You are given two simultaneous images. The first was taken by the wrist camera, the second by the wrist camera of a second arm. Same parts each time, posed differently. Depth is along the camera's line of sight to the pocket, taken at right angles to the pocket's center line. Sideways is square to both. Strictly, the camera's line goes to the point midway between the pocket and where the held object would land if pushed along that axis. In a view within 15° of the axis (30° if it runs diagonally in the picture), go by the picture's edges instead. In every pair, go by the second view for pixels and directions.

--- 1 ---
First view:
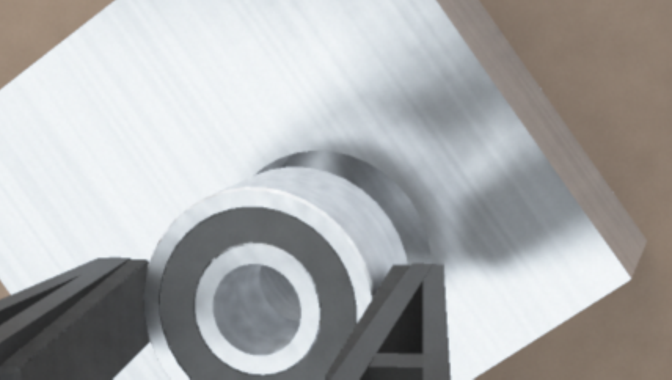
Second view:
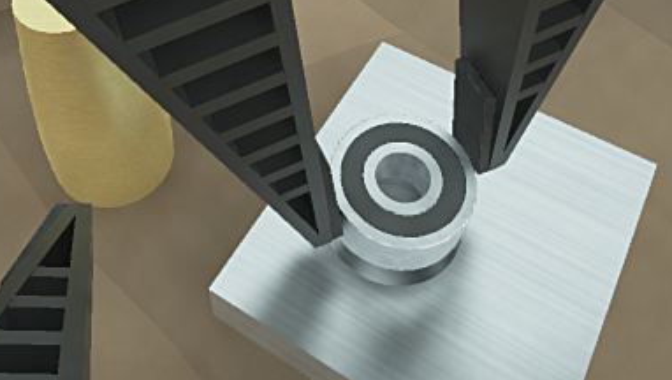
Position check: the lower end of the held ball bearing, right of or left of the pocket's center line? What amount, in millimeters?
0 mm

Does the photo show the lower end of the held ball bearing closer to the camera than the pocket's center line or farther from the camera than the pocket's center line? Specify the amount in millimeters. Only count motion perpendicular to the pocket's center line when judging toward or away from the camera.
0 mm

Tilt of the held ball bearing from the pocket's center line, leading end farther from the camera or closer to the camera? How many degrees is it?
farther, 3°

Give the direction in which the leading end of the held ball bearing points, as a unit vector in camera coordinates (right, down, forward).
[0.00, 0.62, 0.78]

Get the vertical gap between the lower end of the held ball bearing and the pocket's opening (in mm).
8 mm

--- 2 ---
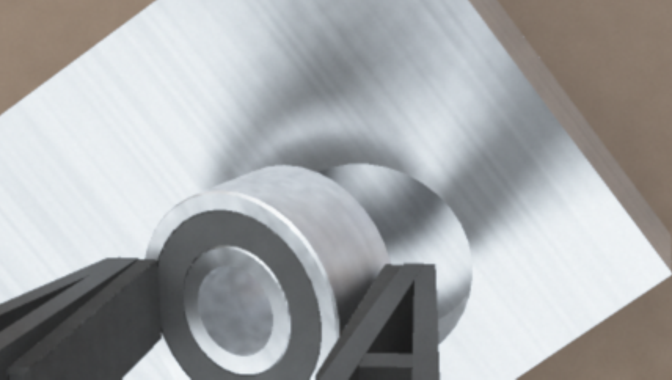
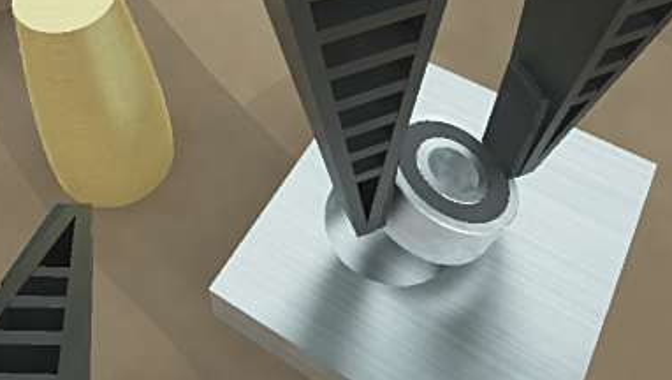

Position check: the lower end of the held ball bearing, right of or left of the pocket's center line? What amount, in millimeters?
right, 7 mm

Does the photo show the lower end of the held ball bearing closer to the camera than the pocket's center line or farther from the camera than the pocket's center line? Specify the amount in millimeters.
farther, 2 mm

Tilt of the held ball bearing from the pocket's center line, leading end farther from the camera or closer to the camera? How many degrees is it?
closer, 13°

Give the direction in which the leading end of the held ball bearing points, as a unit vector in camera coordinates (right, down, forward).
[-0.32, 0.71, 0.63]

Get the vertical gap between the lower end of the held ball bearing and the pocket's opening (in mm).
8 mm

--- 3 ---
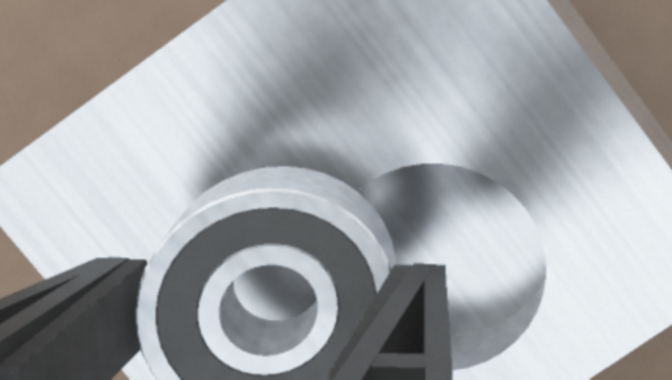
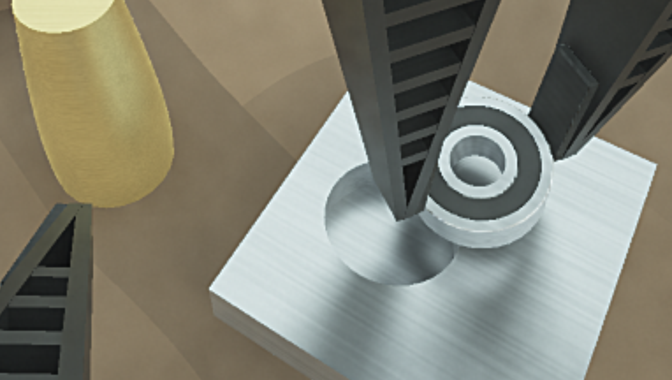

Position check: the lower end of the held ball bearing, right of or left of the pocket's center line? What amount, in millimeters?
right, 15 mm

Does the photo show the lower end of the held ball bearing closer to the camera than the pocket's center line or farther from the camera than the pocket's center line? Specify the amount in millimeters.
farther, 13 mm

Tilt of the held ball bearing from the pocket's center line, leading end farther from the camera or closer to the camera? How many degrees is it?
farther, 13°

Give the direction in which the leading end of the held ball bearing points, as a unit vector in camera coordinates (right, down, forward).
[0.20, 0.53, 0.82]

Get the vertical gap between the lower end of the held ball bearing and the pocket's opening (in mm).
7 mm

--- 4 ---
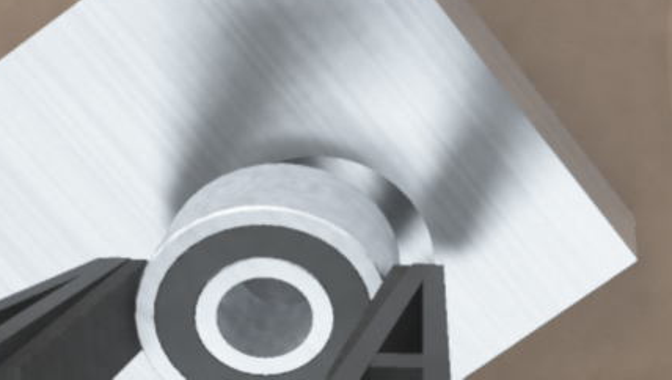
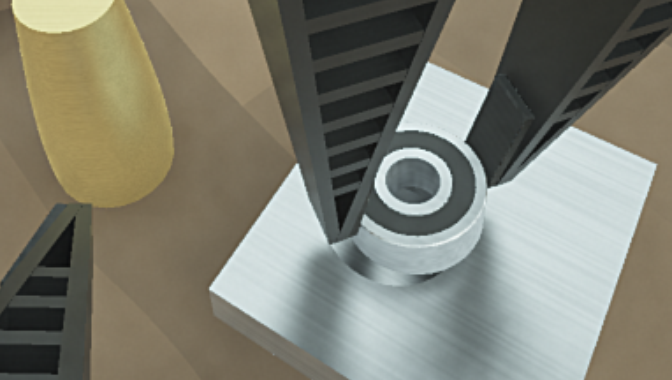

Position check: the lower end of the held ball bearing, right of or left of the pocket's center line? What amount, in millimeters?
right, 4 mm

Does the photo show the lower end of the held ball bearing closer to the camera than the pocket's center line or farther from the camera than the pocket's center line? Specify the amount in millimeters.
farther, 1 mm

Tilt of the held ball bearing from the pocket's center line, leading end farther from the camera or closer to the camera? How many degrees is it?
closer, 1°

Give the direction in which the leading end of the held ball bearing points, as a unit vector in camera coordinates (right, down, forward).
[0.13, 0.70, 0.70]

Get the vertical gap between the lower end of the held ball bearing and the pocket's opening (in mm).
4 mm

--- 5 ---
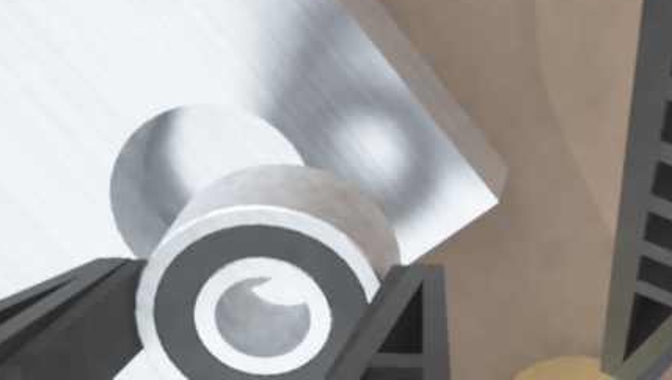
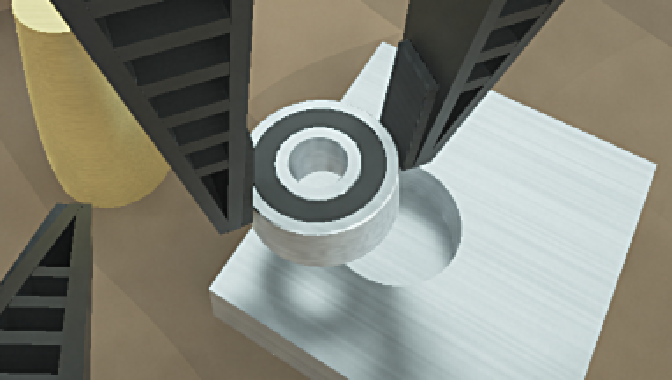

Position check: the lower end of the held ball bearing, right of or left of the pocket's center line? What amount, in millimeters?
left, 16 mm

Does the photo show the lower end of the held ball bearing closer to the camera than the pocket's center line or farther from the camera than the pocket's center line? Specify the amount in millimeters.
closer, 9 mm

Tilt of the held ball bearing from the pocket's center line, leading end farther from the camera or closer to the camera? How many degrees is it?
closer, 3°

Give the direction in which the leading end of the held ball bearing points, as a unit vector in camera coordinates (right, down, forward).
[0.11, 0.71, 0.69]

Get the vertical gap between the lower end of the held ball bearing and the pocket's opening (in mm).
22 mm

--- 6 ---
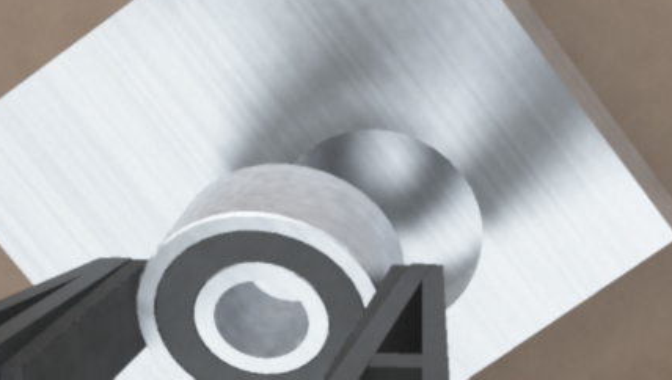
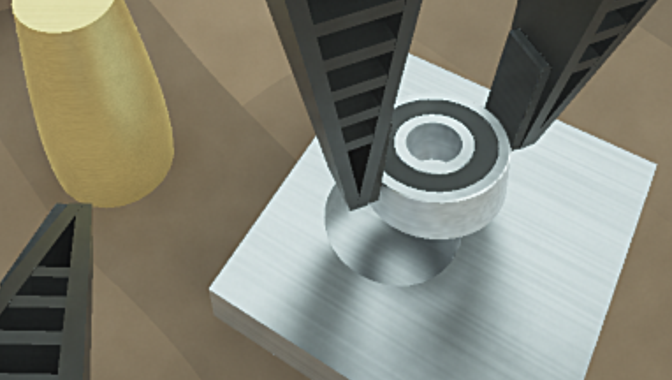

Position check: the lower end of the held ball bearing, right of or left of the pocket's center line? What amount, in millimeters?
right, 7 mm

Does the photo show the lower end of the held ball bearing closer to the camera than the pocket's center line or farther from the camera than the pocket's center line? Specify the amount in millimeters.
farther, 5 mm

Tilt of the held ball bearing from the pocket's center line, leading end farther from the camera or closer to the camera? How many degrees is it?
closer, 8°

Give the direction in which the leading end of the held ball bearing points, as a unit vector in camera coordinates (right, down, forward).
[0.12, 0.79, 0.60]

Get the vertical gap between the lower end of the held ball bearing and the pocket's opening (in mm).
12 mm
